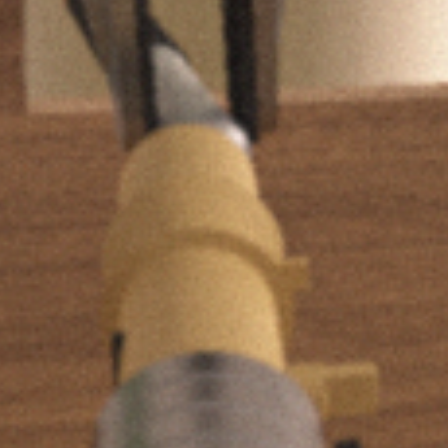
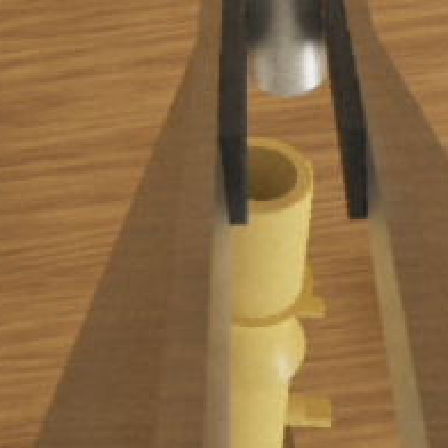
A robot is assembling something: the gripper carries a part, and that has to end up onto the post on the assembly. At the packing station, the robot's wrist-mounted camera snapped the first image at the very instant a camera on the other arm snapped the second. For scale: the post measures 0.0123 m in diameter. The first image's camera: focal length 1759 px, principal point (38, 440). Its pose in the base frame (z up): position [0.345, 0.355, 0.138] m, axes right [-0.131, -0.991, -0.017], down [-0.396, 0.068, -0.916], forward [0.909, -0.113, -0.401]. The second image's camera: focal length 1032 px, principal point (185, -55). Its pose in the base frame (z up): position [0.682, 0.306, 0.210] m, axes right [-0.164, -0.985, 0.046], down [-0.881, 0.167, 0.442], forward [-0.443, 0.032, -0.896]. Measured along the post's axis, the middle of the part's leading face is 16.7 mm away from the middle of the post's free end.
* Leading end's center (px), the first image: (187, 188)
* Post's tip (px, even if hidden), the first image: (211, 164)
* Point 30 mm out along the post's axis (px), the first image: (249, 219)
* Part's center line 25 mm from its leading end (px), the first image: (192, 260)
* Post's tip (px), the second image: (287, 81)
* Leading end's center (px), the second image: (258, 172)
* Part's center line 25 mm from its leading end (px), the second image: (250, 276)
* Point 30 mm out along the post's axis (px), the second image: (298, 227)
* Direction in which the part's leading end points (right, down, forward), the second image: [0.02, -0.86, -0.52]
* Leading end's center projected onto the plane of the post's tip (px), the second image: (251, 88)
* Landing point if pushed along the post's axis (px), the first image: (169, 160)

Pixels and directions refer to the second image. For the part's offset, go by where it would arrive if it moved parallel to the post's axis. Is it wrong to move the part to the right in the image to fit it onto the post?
No

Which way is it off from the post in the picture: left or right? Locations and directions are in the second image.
Left

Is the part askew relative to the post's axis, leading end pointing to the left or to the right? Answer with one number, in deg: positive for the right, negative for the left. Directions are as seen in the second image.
7

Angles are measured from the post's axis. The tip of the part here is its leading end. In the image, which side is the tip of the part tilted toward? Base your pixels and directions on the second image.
Right

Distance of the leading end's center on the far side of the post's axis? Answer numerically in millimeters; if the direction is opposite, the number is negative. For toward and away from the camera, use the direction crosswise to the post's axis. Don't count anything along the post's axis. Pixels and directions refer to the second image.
-1

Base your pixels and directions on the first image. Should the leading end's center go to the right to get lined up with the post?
Yes

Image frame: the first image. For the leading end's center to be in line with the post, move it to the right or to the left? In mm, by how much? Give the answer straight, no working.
6 mm right
